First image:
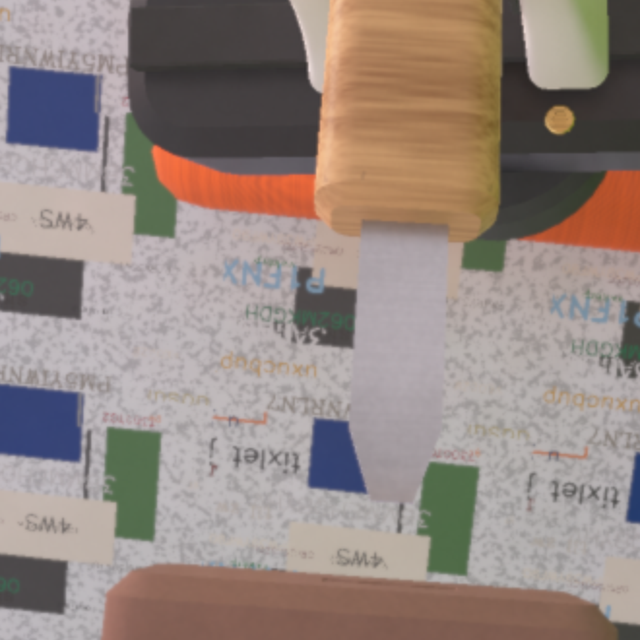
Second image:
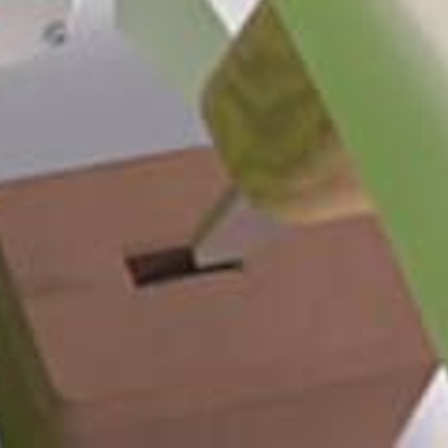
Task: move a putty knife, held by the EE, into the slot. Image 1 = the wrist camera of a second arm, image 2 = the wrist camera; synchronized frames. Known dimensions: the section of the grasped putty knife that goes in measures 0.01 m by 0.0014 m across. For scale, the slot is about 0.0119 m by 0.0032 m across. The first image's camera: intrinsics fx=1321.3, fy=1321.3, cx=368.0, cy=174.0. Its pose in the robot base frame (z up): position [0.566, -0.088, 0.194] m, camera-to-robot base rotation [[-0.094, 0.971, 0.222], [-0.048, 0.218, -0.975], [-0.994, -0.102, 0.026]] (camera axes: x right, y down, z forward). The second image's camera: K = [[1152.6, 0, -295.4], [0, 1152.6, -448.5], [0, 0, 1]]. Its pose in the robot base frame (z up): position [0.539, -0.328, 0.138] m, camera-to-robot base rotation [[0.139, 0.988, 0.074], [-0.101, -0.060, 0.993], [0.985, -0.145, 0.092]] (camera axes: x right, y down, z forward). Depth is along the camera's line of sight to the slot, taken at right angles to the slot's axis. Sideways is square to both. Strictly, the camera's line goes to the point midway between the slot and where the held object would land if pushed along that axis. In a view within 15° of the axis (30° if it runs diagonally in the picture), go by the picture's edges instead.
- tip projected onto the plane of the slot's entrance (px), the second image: [202, 299]
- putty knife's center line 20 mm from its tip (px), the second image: [277, 189]
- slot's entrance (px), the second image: [179, 258]
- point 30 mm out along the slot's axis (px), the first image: [408, 288]
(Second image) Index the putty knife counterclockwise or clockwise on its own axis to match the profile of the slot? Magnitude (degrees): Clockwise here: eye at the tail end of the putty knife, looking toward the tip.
0.3 degrees clockwise
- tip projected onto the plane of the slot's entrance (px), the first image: [386, 581]
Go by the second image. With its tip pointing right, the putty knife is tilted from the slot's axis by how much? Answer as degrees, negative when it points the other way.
-8.2
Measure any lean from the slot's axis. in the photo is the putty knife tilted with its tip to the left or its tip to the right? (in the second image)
left
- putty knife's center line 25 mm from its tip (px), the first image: [402, 279]
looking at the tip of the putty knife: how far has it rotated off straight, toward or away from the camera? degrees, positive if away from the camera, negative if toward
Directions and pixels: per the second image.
+7.6°
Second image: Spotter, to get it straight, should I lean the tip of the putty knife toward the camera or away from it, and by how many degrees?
Toward the camera, 7.6°
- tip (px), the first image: [391, 502]
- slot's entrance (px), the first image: [390, 584]
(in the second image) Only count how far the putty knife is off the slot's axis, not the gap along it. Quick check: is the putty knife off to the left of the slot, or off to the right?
It's off to the right.
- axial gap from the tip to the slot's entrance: 8 mm
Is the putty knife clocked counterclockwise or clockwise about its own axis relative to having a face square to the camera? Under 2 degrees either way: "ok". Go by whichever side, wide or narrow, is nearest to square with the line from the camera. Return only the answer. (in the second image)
clockwise
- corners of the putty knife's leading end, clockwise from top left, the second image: [194, 260], [233, 252], [236, 259], [197, 267]
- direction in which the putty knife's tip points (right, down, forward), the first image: [-0.06, 0.90, -0.43]
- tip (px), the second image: [215, 260]
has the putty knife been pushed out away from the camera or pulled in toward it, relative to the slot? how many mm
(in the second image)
pulled in toward the camera, 3 mm
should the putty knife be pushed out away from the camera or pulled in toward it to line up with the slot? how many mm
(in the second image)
pushed out away from the camera, 3 mm
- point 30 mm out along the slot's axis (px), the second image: [230, 95]
